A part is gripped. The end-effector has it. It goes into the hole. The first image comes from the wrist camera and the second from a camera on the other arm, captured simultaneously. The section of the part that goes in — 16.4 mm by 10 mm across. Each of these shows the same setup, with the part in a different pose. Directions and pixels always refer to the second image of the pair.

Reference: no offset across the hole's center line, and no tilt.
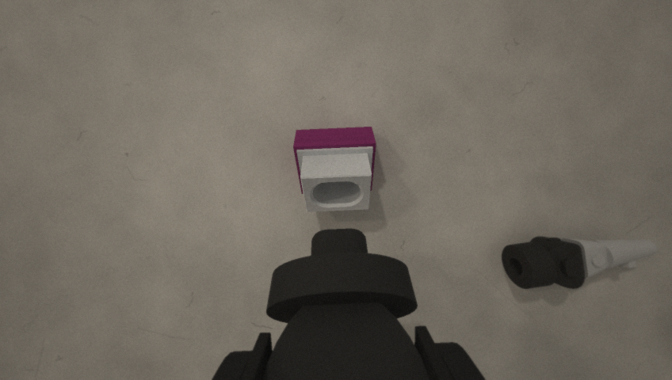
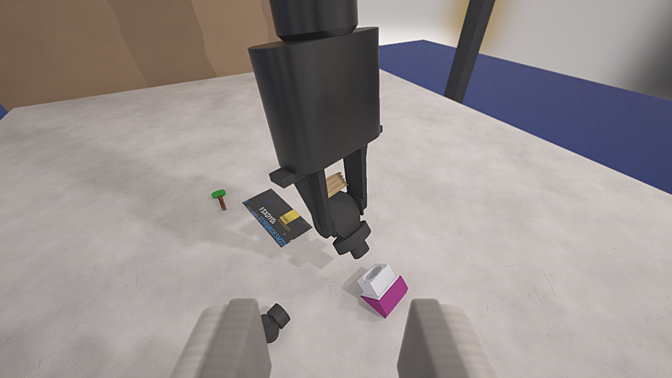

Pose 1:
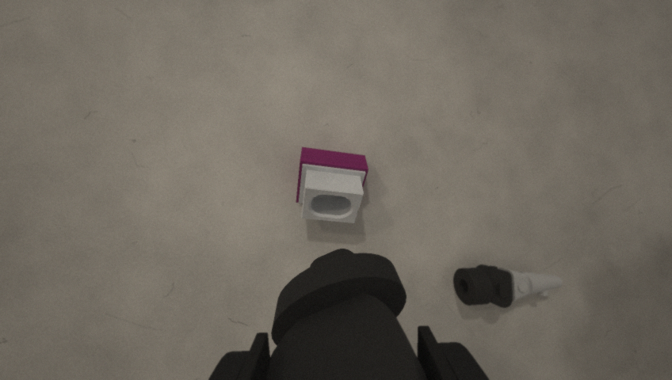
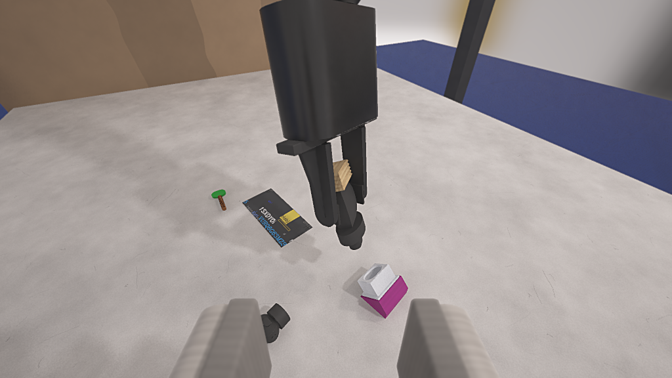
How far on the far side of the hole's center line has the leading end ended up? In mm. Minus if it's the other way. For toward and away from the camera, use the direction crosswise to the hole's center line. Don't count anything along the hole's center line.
0

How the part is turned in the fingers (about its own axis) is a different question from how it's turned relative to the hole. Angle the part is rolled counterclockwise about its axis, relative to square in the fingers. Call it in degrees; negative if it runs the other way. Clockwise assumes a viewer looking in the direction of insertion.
22

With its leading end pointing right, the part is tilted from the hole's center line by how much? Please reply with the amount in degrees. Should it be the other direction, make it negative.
-10

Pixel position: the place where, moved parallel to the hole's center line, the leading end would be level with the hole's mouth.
[372, 272]

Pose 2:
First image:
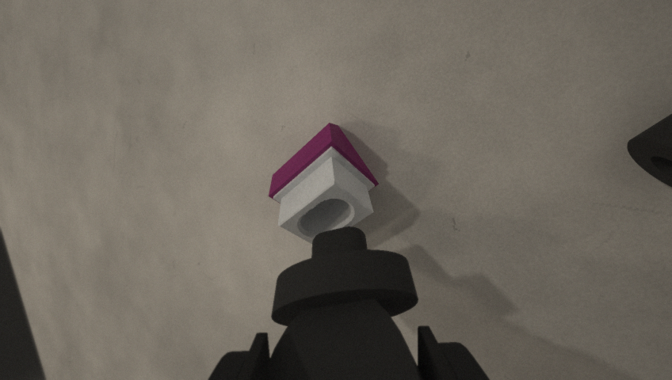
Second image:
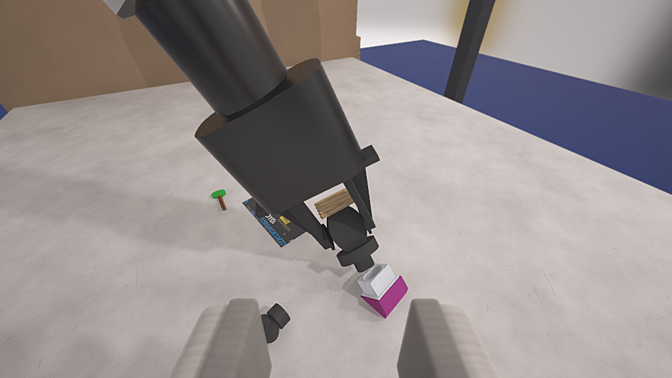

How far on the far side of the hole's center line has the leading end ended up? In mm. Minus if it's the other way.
5

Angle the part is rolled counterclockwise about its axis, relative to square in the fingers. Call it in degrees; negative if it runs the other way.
17

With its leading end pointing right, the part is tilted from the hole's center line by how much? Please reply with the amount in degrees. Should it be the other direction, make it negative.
-3

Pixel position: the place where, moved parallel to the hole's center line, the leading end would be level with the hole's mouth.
[368, 271]

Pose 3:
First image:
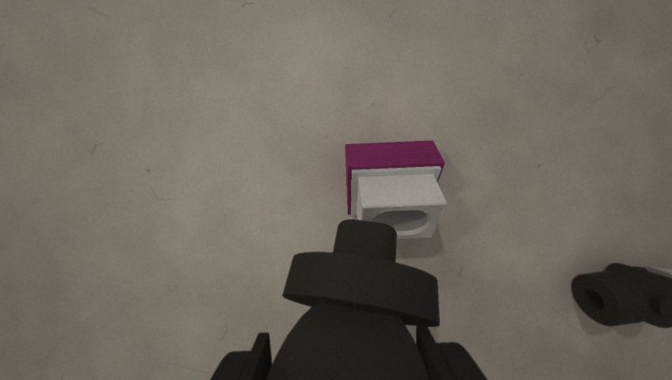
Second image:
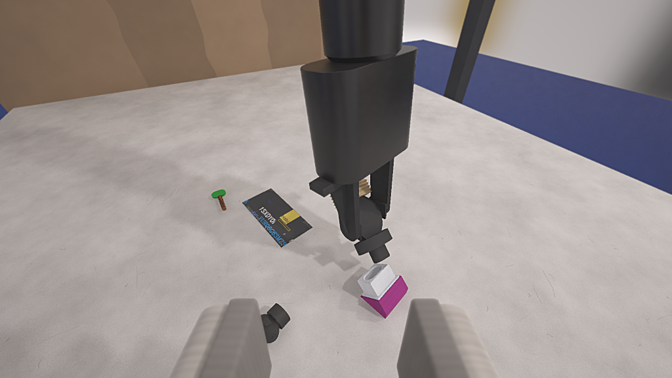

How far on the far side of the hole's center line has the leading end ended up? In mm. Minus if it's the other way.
1

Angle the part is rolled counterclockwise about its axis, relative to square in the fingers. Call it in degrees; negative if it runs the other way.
1

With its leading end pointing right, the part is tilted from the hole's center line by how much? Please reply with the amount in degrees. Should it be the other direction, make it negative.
-5

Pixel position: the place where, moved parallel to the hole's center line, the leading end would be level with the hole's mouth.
[385, 264]

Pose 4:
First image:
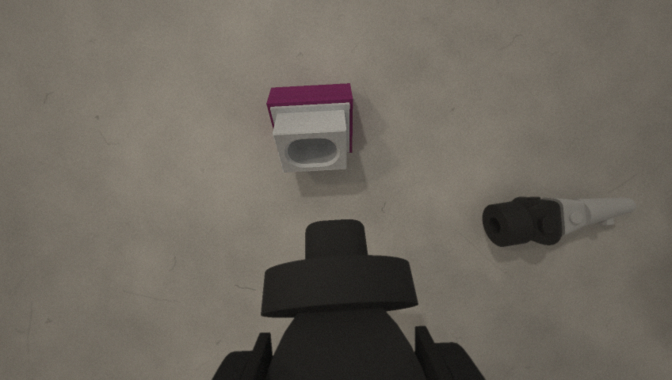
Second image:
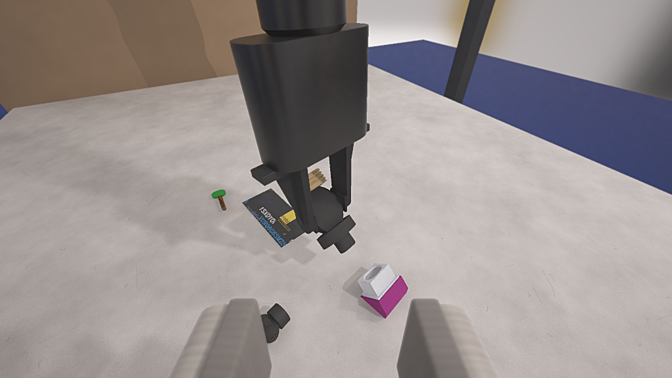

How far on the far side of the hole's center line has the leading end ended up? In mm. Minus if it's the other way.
-1

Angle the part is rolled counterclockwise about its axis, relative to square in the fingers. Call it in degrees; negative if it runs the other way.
0

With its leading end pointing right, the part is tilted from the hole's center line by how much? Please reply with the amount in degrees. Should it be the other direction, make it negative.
5

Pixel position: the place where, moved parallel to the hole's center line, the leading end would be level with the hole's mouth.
[365, 277]

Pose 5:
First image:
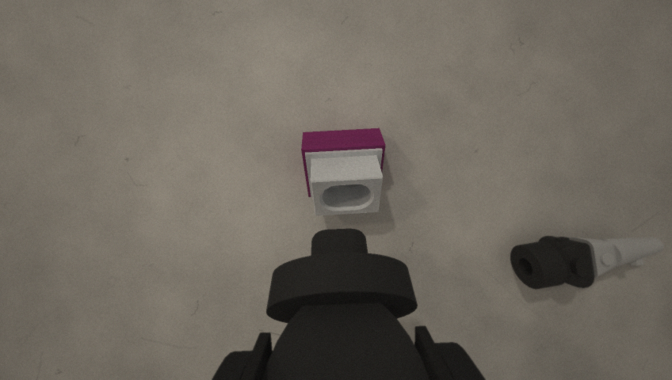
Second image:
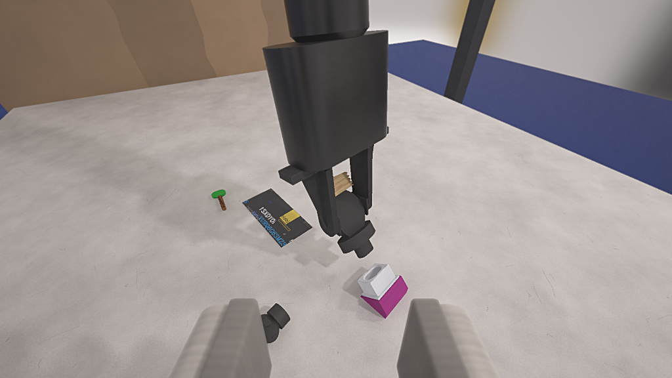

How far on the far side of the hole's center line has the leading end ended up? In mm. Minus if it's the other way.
2

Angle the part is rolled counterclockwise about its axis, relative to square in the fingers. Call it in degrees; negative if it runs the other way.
0

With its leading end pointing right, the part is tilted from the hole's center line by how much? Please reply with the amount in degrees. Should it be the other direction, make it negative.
-1

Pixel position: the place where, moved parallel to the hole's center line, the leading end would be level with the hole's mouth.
[375, 269]
